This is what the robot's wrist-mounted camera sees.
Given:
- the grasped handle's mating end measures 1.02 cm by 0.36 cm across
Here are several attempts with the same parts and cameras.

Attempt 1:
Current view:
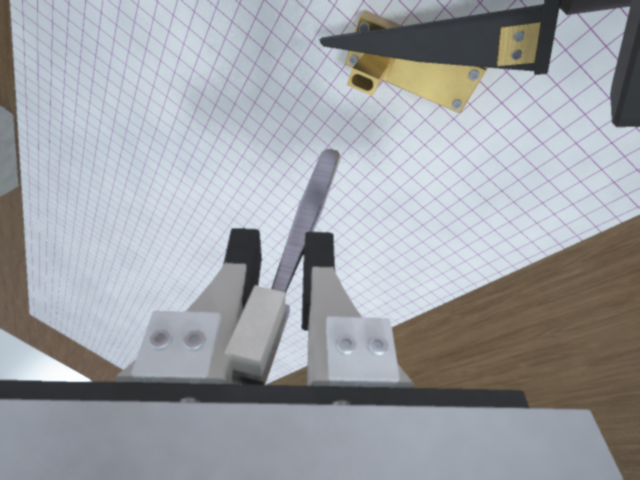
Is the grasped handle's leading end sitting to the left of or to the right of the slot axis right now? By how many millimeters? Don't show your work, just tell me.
0.5 mm left

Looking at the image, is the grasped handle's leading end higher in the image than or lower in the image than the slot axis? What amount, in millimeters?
15.0 mm lower

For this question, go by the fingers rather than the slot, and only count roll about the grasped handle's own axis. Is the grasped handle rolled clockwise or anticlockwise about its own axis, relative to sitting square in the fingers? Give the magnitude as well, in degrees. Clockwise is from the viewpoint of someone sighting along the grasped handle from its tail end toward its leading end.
0°
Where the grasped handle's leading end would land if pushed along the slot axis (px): x=359, y=108

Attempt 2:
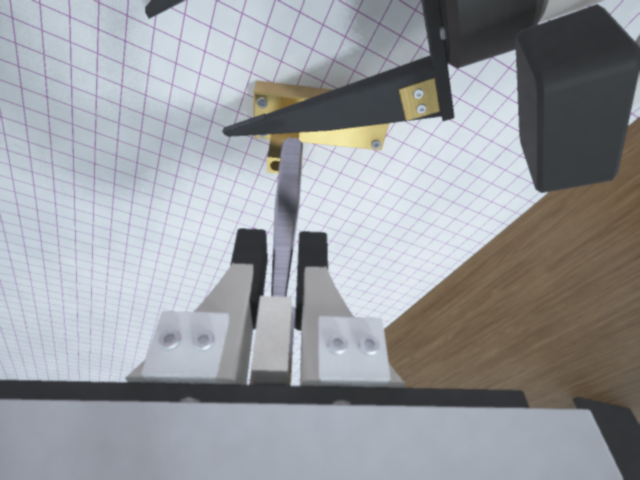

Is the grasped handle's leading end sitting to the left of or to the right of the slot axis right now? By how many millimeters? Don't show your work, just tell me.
4.4 mm right

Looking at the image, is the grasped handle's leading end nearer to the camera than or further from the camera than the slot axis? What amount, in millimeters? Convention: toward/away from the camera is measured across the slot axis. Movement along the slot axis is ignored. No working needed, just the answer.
23.8 mm nearer

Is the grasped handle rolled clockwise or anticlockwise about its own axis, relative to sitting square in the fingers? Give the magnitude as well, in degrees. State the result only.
0°
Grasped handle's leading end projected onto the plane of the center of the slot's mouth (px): x=294, y=128

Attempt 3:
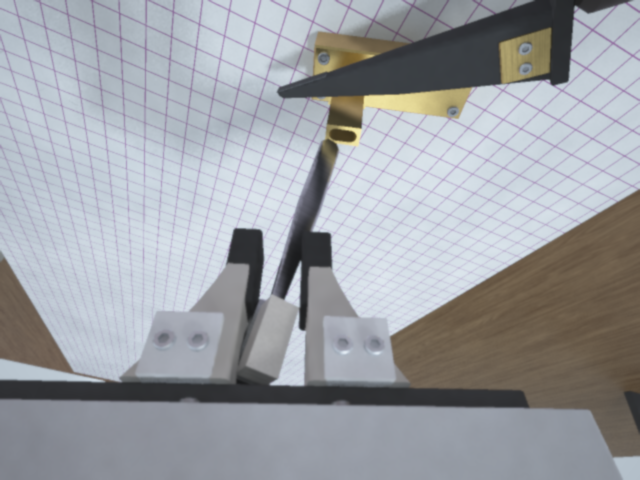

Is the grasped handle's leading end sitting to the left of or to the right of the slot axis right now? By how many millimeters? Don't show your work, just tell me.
4.8 mm left

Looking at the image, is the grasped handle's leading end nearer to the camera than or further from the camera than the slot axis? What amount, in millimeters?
3.1 mm further

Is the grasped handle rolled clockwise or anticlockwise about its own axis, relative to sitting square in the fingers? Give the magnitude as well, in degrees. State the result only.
24° clockwise
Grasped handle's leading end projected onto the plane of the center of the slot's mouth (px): x=332, y=139

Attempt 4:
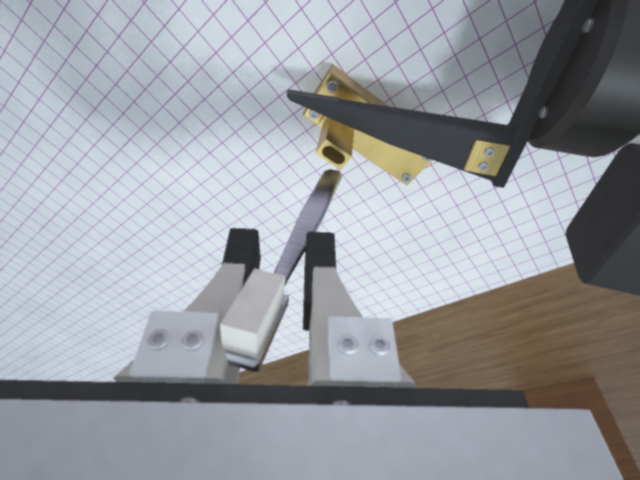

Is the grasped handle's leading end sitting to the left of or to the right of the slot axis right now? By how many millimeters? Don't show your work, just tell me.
1.7 mm right

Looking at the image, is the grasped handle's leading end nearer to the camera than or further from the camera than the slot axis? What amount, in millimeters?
3.6 mm further

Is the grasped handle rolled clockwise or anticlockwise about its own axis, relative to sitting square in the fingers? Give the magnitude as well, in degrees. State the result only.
2° clockwise
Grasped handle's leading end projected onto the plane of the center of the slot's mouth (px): x=335, y=161

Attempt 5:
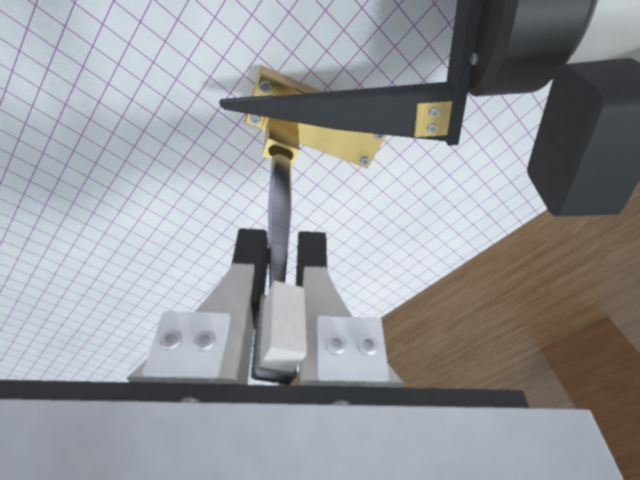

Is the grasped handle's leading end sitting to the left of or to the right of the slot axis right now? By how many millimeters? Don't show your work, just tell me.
0.5 mm right

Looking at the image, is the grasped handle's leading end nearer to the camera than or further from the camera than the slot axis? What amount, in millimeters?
0.2 mm further

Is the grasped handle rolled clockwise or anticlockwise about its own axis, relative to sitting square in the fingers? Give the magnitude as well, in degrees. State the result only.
19° clockwise
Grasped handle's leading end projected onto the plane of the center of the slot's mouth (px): x=281, y=153

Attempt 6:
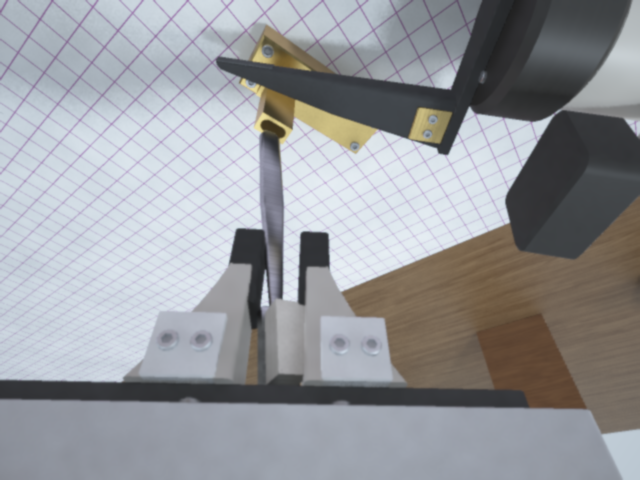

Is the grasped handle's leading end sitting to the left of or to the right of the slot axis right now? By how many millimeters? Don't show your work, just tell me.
1.4 mm left

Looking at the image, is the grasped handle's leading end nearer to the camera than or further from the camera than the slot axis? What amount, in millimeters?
2.0 mm nearer

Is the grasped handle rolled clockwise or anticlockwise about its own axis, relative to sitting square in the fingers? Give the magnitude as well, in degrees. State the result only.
23° clockwise
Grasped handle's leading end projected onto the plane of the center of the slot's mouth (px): x=270, y=125
